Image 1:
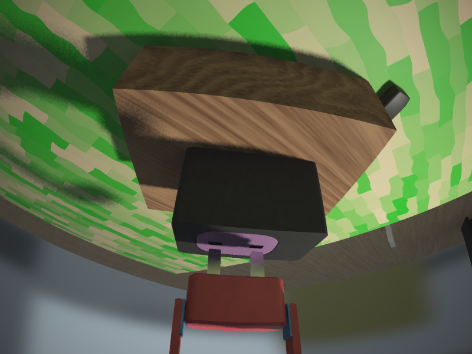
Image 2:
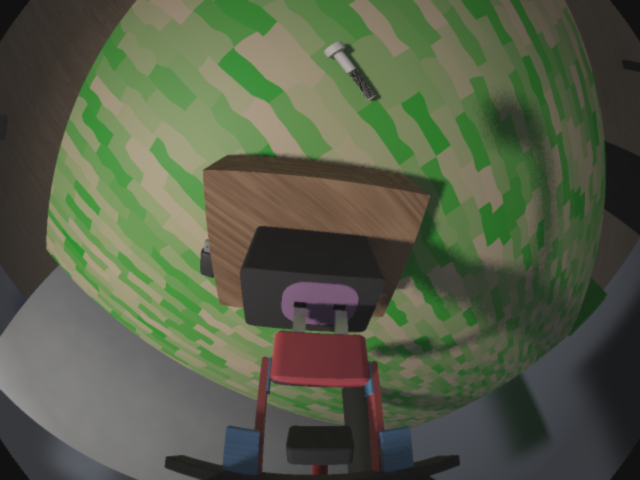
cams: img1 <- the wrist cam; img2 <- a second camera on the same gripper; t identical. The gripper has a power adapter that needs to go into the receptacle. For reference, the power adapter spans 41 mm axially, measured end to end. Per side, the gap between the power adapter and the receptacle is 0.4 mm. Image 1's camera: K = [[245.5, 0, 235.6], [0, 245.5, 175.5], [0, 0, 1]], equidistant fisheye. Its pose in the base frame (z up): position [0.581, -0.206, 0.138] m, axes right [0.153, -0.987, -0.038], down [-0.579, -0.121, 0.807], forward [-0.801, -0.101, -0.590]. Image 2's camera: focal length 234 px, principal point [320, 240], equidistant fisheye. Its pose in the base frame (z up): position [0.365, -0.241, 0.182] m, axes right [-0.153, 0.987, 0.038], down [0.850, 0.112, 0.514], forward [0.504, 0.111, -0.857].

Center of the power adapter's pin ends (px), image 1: [235, 252]
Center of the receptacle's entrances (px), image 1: [236, 245]
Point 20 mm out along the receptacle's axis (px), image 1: [234, 282]
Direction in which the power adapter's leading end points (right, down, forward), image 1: [0.00, -0.67, 0.74]
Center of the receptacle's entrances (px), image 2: [320, 306]
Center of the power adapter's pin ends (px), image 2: [320, 310]
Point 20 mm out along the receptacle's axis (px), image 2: [321, 335]
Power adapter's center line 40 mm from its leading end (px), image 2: [320, 382]
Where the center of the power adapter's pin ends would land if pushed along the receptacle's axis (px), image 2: [320, 305]
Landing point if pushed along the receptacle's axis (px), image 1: [236, 245]
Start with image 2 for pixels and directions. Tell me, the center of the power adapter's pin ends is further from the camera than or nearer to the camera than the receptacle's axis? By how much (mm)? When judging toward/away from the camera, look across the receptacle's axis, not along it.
0 mm
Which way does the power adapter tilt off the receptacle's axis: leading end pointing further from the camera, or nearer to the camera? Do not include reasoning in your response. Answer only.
Nearer
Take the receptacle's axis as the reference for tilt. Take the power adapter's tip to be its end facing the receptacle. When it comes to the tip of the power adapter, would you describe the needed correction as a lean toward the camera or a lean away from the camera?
Away
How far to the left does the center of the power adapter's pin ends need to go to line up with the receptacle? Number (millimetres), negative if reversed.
0
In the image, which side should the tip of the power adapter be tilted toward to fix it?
Left
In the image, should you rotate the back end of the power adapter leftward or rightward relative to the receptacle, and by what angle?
Rightward, 3°
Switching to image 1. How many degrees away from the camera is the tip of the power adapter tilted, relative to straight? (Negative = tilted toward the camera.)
11°
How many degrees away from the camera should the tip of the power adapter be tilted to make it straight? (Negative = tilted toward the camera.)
-11°
